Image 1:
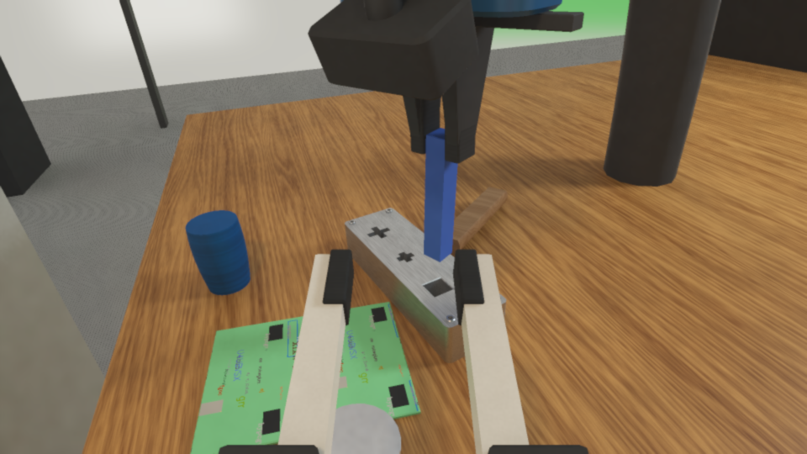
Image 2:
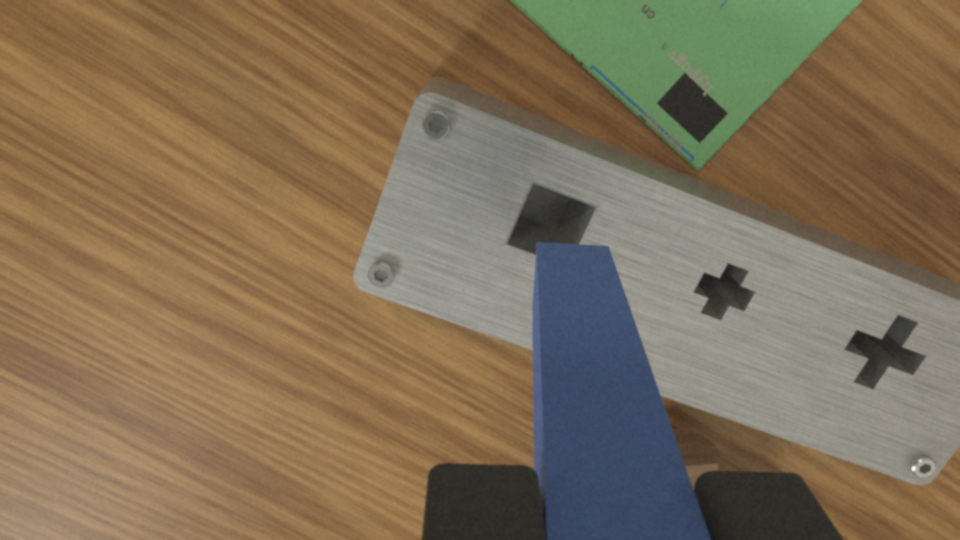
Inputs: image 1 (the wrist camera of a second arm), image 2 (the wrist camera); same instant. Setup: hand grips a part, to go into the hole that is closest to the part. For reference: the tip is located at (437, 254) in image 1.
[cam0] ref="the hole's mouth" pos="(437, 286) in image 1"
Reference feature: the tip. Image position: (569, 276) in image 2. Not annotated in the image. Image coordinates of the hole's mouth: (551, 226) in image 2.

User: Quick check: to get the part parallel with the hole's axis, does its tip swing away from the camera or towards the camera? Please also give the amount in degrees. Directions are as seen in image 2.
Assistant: towards, 3°
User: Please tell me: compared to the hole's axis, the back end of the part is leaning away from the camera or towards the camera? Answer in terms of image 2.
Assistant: towards
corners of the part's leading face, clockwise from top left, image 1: (424, 254), (435, 246), (450, 253), (439, 262)
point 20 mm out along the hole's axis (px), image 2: (562, 260)
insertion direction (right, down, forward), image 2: [0.00, -0.36, 0.93]
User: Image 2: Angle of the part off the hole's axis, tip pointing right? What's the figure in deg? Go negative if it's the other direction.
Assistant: +3
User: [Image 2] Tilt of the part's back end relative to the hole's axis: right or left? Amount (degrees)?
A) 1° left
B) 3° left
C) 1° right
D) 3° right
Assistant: B
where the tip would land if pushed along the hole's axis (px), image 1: (438, 285)
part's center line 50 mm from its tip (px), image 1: (440, 182)
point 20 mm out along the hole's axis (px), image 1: (437, 260)
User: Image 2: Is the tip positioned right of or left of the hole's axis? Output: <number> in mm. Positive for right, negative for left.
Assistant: +0.3
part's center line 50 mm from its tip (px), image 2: (593, 431)
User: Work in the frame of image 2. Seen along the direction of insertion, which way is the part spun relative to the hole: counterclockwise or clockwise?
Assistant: It's spun counterclockwise.
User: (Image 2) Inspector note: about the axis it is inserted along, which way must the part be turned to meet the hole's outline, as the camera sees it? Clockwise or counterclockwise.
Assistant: clockwise
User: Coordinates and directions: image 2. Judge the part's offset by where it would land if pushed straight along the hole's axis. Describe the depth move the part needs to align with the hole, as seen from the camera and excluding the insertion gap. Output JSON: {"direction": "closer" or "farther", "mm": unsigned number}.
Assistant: {"direction": "closer", "mm": 1.8}
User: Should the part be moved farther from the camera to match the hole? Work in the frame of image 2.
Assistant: No
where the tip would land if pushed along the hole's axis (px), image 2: (555, 234)
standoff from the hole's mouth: 23.8 mm
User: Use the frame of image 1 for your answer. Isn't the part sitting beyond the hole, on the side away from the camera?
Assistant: Yes
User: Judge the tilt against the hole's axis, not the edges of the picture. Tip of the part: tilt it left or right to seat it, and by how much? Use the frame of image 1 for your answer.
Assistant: Right by 2°
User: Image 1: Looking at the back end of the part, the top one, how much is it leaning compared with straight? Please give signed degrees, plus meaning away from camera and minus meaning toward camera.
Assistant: -4°
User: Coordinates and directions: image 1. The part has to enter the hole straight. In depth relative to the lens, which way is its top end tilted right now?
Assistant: Toward the lens
